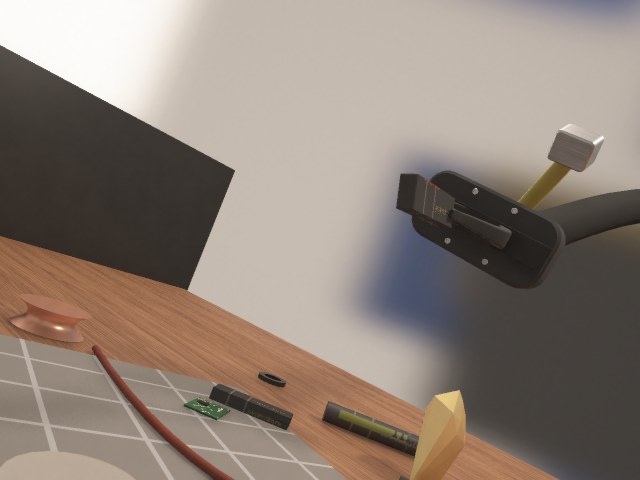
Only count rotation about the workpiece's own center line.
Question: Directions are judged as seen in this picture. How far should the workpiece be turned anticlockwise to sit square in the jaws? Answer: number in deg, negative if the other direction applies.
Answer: -24
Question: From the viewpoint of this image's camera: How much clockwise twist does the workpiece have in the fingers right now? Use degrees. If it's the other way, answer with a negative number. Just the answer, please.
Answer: -24
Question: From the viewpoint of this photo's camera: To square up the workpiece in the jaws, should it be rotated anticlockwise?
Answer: no
